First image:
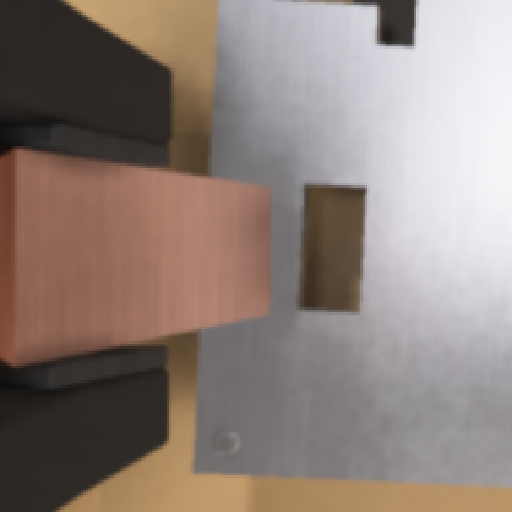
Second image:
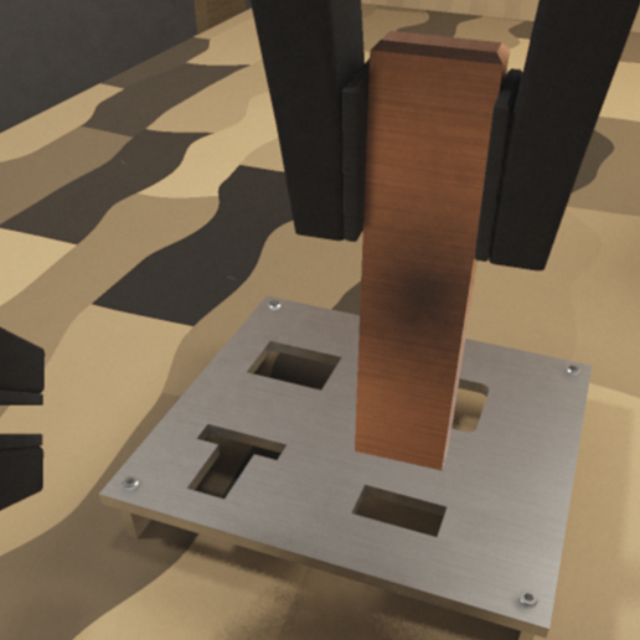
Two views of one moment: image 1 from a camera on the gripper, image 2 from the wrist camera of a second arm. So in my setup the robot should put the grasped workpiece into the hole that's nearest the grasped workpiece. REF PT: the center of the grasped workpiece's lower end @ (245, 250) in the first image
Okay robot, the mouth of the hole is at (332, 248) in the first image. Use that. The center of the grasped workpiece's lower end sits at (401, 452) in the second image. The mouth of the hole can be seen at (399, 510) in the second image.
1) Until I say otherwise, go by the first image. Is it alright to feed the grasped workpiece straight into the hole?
Not yet. Turn the grasped workpiece 3° clockwise, as seen from its back end. Shift the grasped workpiece 6.8 mm to the right. Then push it straight in.

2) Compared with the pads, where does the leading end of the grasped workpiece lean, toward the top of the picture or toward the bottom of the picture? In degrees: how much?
1° up
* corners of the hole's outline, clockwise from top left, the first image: (304, 183), (367, 186), (360, 313), (297, 309)
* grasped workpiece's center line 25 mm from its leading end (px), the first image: (188, 251)
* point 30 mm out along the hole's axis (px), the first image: (285, 249)
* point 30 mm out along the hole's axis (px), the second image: (409, 418)
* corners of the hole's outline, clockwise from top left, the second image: (364, 484), (447, 506), (437, 537), (351, 513)
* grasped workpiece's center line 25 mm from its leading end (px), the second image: (410, 359)
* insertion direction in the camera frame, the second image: [-0.03, 0.76, 0.65]
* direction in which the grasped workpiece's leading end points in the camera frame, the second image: [-0.03, 0.76, 0.65]
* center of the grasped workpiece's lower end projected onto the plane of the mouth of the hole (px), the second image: (393, 530)
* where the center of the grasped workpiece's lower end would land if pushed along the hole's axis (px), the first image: (291, 249)

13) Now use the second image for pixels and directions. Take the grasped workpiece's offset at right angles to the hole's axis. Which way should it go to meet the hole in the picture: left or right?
Right

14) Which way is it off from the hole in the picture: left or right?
Left
